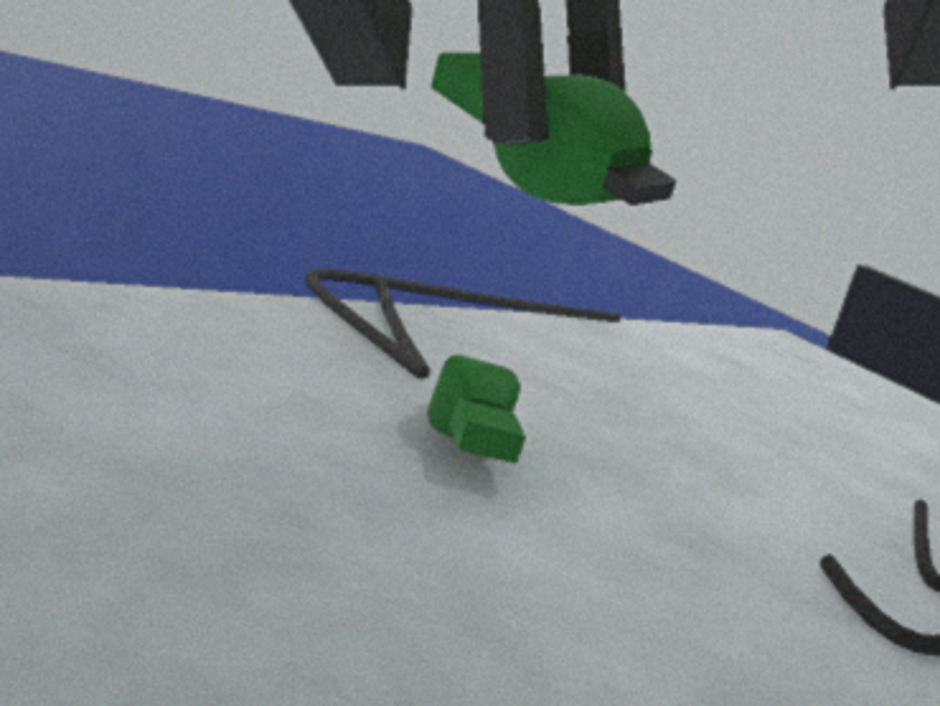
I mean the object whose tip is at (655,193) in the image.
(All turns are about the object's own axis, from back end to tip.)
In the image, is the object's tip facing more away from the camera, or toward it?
toward
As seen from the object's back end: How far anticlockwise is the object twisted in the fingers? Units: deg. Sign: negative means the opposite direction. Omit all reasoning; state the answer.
-14.1
